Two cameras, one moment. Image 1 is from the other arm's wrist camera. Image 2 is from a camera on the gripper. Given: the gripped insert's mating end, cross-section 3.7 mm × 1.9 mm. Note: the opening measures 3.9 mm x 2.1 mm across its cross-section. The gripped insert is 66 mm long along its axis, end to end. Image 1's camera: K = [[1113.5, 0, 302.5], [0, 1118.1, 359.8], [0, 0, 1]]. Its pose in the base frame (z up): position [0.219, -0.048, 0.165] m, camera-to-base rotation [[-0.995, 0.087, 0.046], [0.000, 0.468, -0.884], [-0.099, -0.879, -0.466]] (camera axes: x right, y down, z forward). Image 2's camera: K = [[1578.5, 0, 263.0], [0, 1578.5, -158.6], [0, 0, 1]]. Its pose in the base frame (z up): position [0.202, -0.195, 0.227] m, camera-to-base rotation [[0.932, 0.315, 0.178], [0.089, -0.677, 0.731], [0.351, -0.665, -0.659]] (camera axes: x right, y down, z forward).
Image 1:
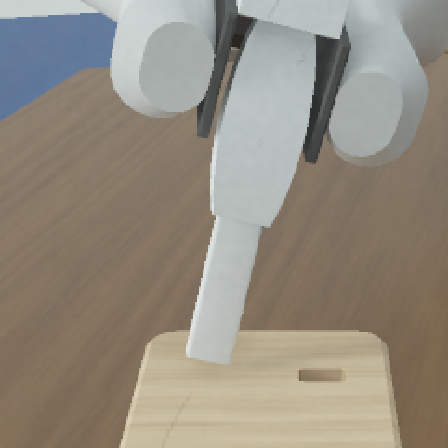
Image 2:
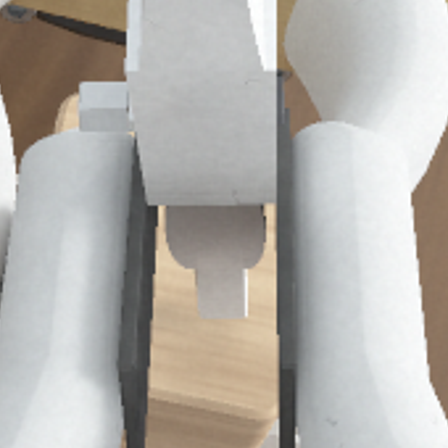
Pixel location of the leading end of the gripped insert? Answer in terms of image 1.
(207, 358)
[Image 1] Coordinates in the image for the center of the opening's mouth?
(322, 374)
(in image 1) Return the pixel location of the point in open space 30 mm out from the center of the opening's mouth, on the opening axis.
(325, 5)
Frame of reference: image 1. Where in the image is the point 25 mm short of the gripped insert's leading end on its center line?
(276, 58)
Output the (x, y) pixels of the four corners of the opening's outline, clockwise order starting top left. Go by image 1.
(298, 368), (345, 368), (346, 380), (298, 380)
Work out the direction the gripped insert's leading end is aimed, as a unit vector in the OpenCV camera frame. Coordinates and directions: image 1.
[-0.24, 0.94, 0.26]
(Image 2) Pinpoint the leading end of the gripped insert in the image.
(223, 306)
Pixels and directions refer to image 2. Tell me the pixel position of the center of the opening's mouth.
(99, 278)
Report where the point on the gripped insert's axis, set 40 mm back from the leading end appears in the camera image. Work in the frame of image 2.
(205, 67)
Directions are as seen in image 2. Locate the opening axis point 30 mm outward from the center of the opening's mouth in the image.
(188, 36)
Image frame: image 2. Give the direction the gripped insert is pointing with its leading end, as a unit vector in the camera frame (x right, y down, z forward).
[0.00, 0.57, 0.82]
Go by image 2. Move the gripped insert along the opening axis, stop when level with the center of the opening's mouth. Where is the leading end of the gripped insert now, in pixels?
(219, 314)
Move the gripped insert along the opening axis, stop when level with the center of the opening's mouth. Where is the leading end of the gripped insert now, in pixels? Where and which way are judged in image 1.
(208, 370)
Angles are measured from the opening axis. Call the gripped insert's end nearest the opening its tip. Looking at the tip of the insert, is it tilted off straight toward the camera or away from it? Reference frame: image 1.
Toward
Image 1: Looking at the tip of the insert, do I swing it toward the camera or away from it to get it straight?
Away
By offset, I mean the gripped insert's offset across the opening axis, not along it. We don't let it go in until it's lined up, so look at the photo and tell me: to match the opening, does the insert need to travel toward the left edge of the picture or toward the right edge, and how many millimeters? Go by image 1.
Toward the right edge, 9.6 mm
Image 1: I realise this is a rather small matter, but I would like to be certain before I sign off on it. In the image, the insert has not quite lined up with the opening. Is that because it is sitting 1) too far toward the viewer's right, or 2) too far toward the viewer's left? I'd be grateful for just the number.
2
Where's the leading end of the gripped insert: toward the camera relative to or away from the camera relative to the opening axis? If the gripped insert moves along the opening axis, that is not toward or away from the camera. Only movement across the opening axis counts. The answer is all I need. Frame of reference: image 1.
away
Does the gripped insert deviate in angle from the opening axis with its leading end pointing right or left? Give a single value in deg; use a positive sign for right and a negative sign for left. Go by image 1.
-14
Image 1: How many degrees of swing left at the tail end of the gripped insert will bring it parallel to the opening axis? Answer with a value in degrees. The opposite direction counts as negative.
14
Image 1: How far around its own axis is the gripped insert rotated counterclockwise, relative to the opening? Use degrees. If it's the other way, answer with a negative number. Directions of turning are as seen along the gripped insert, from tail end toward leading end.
7
